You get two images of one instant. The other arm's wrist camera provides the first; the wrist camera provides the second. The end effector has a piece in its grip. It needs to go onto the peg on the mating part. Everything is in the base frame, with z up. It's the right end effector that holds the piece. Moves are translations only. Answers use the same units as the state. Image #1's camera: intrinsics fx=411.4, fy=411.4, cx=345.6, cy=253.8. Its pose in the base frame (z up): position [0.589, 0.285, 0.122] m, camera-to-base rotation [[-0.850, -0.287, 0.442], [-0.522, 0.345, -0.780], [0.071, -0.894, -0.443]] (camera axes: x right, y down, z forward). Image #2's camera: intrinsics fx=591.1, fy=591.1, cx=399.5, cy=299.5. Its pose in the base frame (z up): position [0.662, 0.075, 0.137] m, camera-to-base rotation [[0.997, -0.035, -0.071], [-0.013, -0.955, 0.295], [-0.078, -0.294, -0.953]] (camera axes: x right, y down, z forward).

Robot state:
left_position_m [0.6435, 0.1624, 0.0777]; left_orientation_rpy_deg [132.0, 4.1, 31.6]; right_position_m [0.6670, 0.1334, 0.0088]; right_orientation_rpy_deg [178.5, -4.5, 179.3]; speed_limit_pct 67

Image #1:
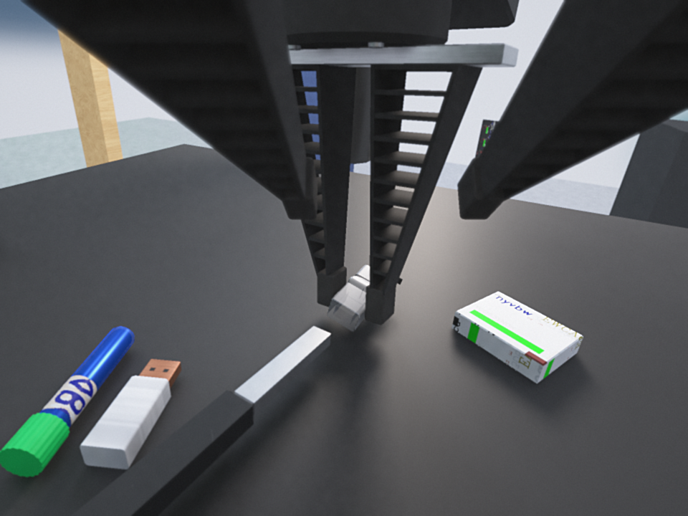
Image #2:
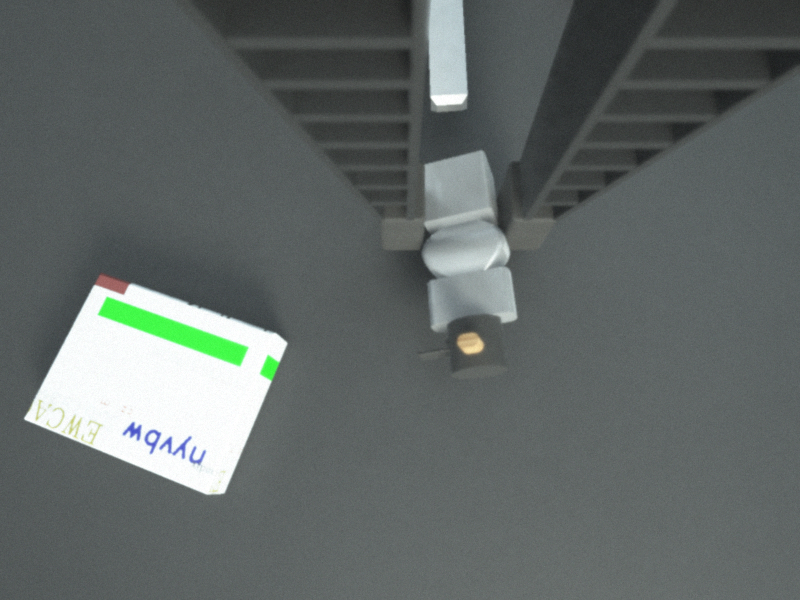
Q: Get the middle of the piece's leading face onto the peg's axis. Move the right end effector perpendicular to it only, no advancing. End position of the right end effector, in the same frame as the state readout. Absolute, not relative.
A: [0.6659, 0.1334, 0.0095]
